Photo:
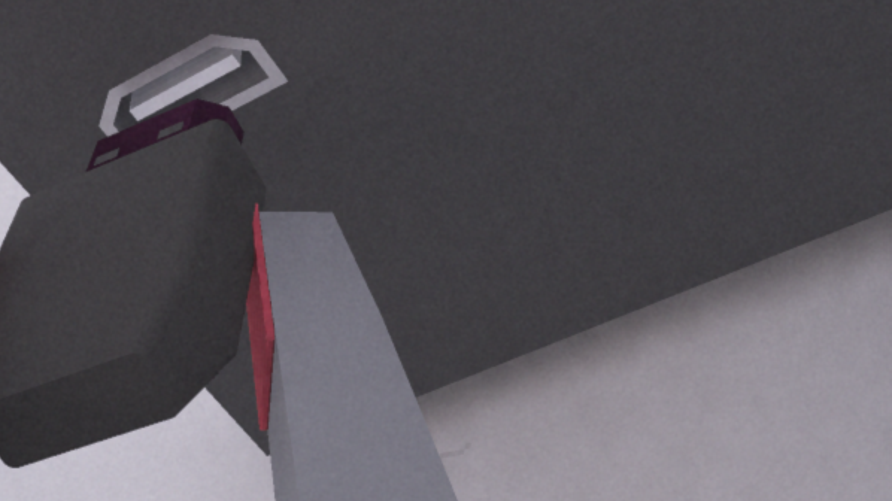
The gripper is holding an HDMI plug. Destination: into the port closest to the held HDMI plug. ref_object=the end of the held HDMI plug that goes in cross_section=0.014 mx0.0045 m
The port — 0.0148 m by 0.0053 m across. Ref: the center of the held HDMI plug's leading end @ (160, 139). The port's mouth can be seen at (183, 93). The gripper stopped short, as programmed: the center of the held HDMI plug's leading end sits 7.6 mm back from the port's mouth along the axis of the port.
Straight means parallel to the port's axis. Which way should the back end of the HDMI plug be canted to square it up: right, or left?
It should be canted right.
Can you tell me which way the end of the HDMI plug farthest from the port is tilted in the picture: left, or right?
Left
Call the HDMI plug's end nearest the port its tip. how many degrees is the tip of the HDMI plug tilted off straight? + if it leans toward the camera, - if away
-5°
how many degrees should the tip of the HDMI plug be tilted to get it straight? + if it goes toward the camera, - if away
+5°
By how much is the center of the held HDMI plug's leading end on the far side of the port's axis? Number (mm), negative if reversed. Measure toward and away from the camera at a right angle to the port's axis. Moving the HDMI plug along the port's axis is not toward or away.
-0.1
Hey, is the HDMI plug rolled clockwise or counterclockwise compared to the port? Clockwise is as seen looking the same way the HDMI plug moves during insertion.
Clockwise
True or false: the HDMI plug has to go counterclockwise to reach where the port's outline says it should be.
True.
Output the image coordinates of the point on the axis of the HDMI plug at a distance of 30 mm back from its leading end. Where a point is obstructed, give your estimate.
(88, 360)
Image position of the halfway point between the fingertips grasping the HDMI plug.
(112, 247)
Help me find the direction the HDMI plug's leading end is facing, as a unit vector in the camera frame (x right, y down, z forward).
[0.18, -0.54, 0.82]
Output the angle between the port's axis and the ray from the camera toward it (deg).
34°
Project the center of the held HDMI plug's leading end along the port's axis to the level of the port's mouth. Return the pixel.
(166, 90)
